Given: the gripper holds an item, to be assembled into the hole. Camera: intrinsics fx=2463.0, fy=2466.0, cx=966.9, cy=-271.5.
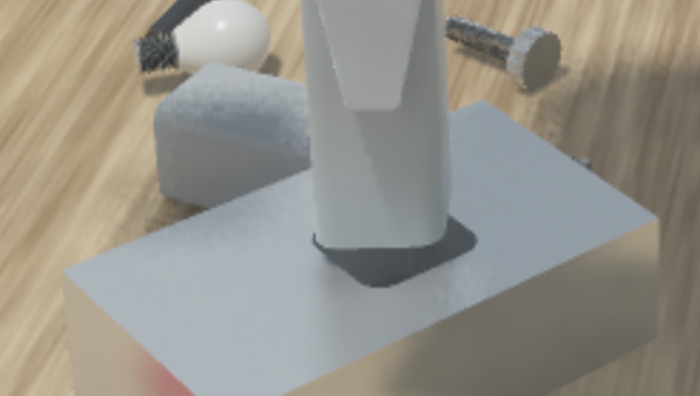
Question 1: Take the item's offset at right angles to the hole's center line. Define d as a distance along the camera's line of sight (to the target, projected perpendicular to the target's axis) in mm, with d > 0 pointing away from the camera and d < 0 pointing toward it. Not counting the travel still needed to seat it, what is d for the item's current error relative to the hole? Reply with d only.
3.7

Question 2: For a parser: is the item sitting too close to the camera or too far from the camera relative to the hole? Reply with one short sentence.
It is too far from the camera.

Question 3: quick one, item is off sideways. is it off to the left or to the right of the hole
to the left

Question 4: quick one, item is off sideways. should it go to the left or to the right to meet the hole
to the right

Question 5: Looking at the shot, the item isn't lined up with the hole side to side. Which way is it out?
Left
